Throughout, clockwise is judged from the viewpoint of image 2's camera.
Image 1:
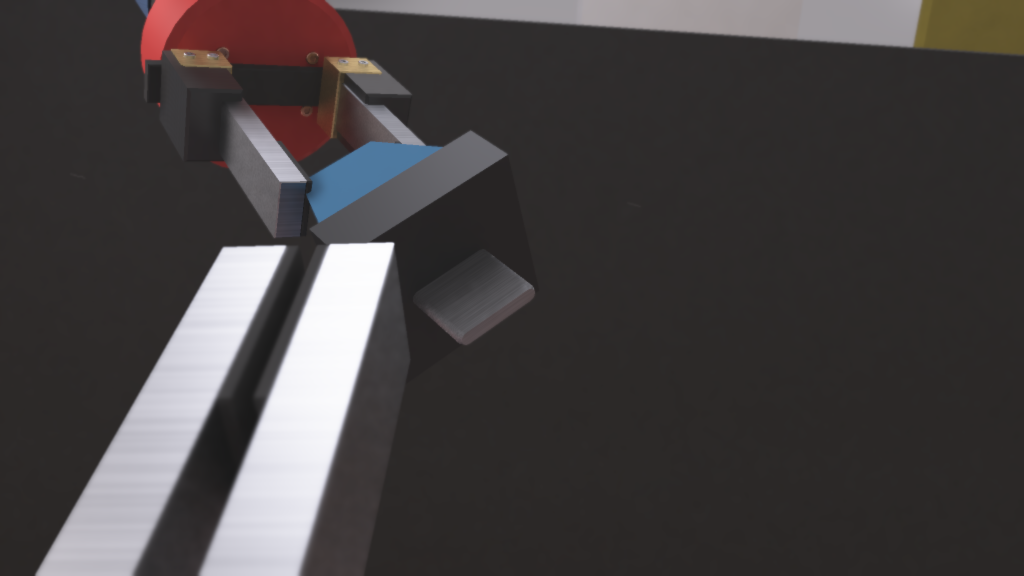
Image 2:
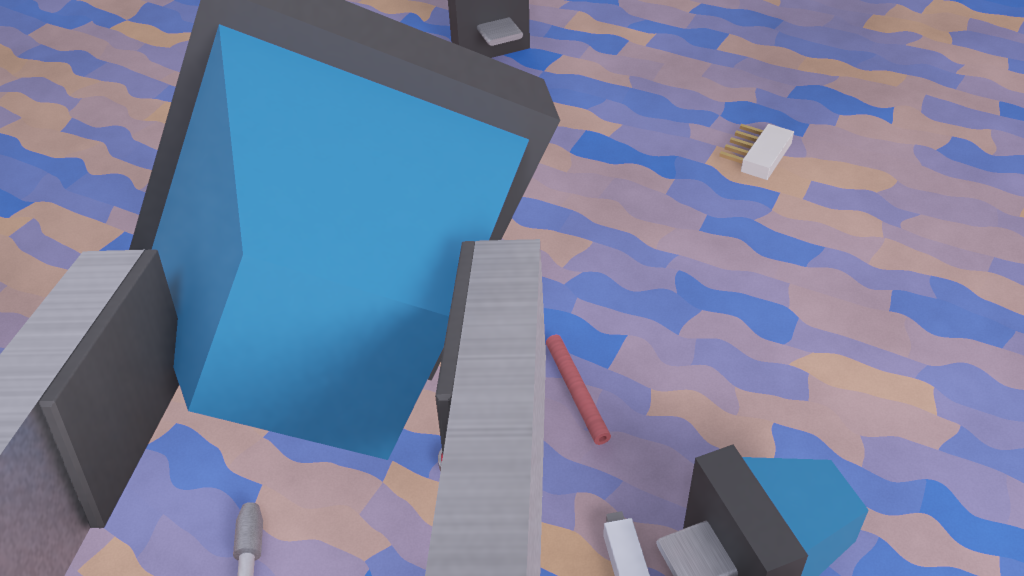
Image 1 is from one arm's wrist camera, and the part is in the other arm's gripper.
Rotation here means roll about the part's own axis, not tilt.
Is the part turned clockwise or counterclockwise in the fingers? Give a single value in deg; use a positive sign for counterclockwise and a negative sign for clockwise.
-28
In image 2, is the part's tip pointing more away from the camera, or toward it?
Away
